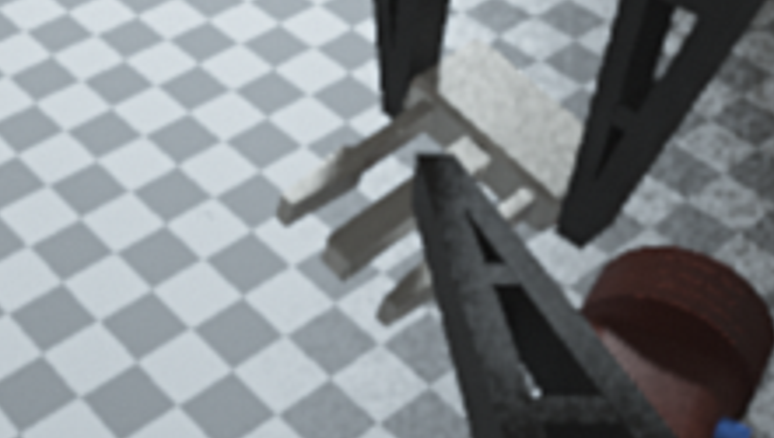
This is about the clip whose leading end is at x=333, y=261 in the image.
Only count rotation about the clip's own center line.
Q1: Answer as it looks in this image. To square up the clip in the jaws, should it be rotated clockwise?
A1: no

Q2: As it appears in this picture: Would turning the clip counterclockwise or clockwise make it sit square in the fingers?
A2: counterclockwise
